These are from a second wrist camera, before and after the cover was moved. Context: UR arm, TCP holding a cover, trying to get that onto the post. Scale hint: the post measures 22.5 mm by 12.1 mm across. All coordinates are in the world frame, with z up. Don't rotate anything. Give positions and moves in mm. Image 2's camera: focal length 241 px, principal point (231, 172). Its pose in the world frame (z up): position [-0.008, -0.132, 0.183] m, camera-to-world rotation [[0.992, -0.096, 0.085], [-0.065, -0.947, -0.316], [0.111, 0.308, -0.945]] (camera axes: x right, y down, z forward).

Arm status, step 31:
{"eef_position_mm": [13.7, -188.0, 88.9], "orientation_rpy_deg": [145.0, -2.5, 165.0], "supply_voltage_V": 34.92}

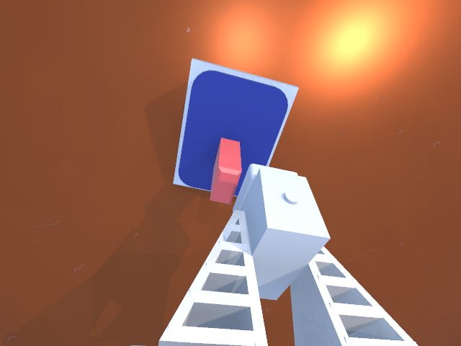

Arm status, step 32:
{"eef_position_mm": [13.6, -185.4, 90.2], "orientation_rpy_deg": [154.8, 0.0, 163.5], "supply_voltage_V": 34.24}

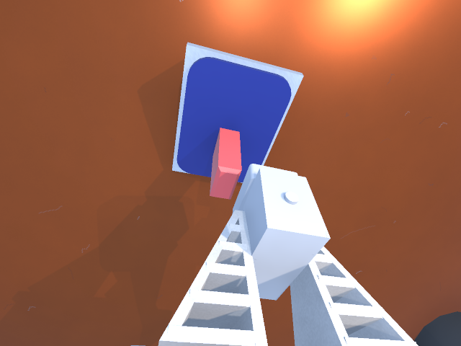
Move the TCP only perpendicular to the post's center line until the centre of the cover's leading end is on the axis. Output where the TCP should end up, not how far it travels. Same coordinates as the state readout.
[-5.2, -186.2, 87.4]
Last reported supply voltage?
34.24 V
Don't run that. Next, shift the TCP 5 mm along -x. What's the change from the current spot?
[-5.0, 0.0, 0.0]
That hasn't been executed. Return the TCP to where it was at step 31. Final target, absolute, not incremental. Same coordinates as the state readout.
[13.7, -188.0, 88.9]
